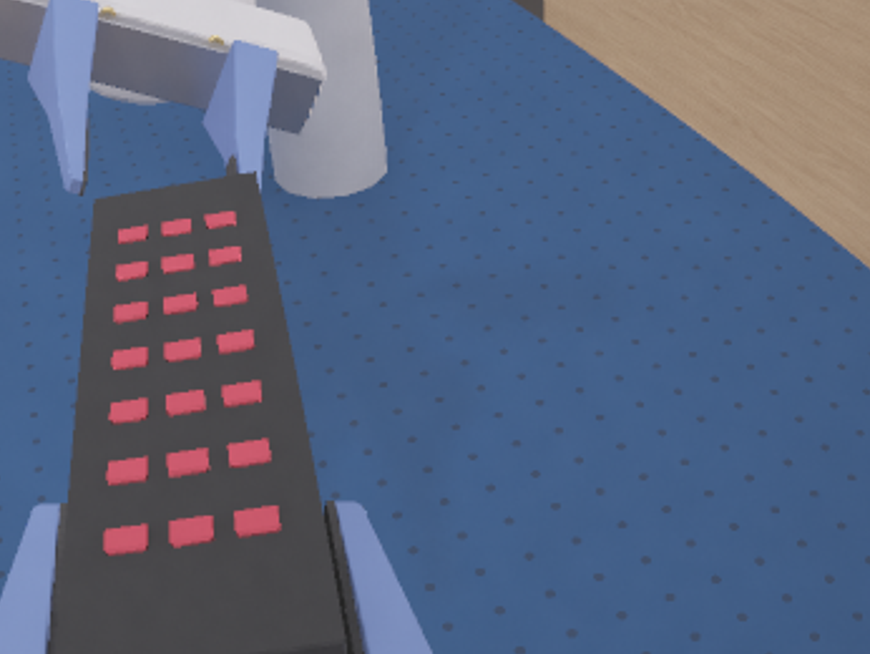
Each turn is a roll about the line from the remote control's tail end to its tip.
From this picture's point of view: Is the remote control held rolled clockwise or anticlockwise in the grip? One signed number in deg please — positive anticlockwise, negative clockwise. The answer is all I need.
+11
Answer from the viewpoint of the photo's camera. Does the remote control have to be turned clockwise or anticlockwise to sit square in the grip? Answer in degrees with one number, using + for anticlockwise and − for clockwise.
-11
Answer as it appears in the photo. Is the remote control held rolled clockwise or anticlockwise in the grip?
Anticlockwise
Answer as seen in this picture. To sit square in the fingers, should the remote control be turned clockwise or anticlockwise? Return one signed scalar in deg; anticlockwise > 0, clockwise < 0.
-11
